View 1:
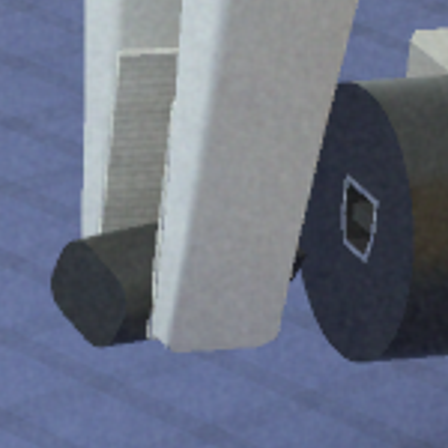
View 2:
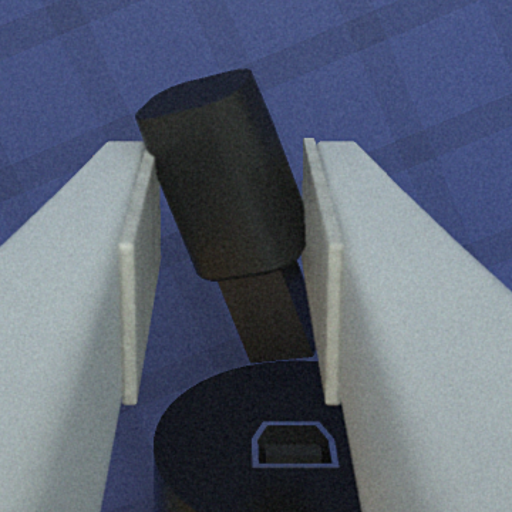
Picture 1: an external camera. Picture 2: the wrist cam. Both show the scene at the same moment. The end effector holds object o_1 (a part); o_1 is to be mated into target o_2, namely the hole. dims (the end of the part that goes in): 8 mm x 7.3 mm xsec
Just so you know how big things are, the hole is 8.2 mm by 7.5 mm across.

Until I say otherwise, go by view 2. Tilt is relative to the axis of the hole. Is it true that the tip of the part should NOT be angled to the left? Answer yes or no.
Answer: no

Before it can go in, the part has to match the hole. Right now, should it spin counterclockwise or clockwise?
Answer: counterclockwise

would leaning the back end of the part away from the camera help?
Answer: yes

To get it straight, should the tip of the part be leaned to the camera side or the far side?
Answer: Lean it 4.5° to the camera side.

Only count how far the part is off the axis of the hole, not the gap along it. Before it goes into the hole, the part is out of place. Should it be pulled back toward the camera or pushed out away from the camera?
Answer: Pulled back

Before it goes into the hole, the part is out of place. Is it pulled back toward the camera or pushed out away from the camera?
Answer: Pushed out

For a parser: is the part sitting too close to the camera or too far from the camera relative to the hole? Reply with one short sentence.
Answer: It is too far from the camera.
